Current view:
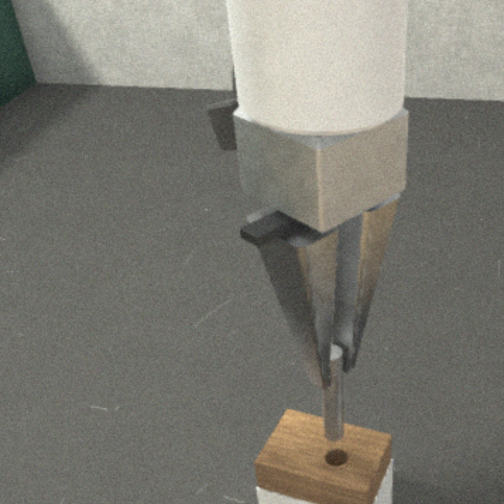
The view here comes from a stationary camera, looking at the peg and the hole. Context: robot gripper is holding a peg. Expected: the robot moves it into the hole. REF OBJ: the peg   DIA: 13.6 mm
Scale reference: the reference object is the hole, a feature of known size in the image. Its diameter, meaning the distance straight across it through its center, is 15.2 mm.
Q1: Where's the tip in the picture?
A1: (334, 433)
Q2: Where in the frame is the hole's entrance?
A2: (336, 456)
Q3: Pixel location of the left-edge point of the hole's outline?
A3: (325, 457)
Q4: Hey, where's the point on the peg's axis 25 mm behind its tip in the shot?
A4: (333, 407)
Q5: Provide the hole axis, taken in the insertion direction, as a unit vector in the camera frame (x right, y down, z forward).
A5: [-0.03, 0.79, 0.62]
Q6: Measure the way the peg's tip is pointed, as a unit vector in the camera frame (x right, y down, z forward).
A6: [-0.04, 0.78, 0.62]
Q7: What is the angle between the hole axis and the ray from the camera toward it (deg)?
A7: 41 degrees
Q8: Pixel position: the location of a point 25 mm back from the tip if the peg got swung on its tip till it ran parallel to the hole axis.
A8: (332, 407)
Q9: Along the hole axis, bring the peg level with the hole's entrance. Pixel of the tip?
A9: (334, 449)
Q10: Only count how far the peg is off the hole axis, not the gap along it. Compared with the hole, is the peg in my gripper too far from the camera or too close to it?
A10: It's too far from the camera.
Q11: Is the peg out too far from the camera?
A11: Yes
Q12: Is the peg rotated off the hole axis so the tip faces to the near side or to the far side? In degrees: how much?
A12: Far side, 1 degree
